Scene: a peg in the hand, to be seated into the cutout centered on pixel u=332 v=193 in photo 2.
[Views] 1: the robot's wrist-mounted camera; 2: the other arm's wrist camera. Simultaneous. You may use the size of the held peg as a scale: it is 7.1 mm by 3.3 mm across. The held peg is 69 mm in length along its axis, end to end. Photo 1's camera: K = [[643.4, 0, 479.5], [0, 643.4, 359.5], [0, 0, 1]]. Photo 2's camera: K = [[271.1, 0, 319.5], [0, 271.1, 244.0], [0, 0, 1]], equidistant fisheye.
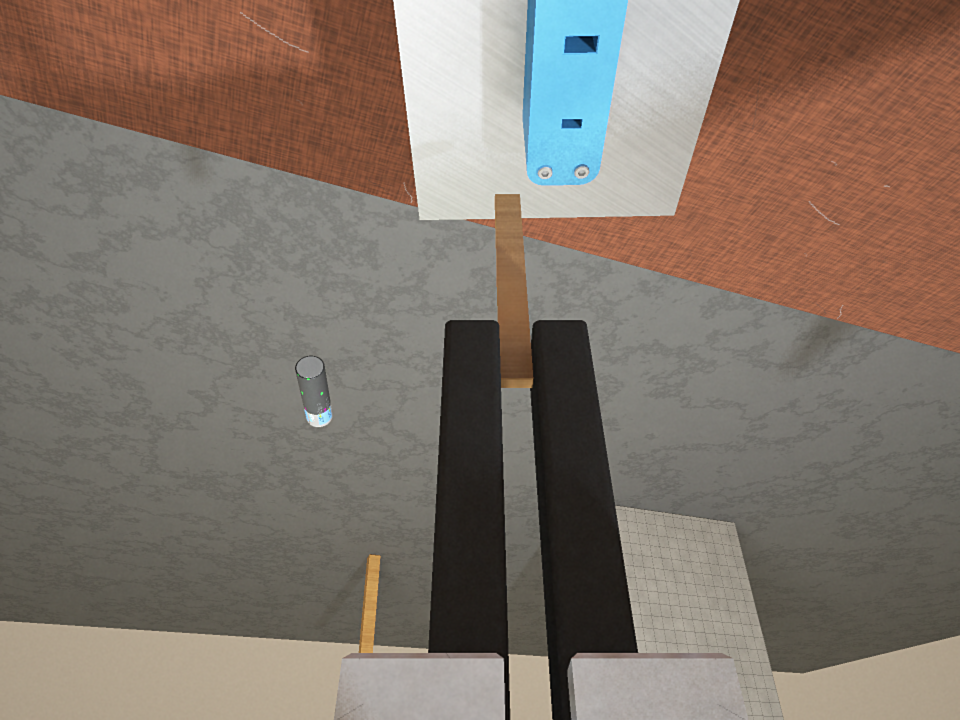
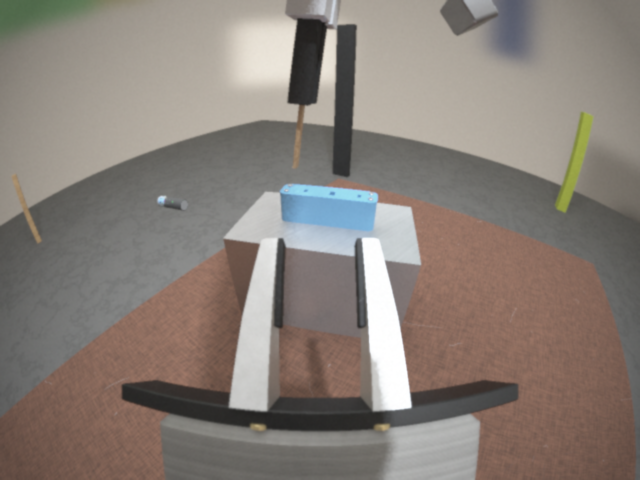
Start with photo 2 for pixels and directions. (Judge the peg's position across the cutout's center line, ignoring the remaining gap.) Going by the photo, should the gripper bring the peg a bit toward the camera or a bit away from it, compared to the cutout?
A bit toward the camera, 26 mm.
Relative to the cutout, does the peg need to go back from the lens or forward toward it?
Forward toward the lens, 26 mm.
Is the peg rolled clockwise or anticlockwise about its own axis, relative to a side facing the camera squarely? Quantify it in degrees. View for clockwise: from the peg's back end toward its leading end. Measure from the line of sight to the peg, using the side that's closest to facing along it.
Can't tell exactly from this view: somewhere between 44° clockwise and 14° anticlockwise. I'd look again from closer, or from another side.
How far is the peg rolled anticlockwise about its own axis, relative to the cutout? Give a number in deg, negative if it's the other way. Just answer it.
-1
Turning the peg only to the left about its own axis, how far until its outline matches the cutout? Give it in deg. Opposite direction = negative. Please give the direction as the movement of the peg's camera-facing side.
-1
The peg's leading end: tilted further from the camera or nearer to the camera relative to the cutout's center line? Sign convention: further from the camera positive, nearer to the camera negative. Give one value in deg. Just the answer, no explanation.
1
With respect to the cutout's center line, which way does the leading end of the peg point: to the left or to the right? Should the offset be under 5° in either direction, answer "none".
left
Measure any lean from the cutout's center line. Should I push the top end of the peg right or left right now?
Left
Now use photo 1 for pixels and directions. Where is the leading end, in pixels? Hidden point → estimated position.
(507, 198)
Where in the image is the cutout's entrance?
(581, 45)
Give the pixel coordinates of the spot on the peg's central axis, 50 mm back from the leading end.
(513, 321)
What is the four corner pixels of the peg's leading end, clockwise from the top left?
(494, 193), (519, 193), (519, 203), (494, 203)
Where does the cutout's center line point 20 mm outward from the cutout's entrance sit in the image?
(589, 90)
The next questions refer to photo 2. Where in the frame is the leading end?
(295, 167)
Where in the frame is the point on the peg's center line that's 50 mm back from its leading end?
(301, 112)
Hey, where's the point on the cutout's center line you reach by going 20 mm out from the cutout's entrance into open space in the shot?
(333, 170)
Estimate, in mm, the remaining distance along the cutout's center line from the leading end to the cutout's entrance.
14 mm
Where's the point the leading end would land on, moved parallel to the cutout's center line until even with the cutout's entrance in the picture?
(295, 181)
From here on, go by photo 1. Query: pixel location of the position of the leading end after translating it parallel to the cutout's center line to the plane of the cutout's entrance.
(505, 167)
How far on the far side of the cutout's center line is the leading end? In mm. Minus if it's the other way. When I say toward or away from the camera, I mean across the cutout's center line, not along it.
33
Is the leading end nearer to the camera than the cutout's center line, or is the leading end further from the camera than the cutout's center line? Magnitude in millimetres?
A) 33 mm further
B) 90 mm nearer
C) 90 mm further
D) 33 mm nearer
A
